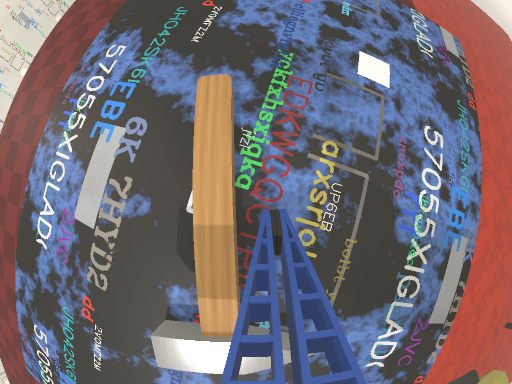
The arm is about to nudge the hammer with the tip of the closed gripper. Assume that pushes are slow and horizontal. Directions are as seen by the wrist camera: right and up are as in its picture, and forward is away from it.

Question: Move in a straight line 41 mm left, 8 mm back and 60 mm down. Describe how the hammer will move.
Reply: It slides, and turns counterclockwise by about 35° (seen from above).

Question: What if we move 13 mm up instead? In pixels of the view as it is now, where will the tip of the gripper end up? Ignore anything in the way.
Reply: (273, 195)

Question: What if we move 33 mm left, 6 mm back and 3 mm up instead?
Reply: (211, 216)

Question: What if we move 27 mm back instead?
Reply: (278, 227)

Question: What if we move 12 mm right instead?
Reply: (295, 219)

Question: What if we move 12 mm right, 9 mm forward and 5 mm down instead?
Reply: (292, 226)
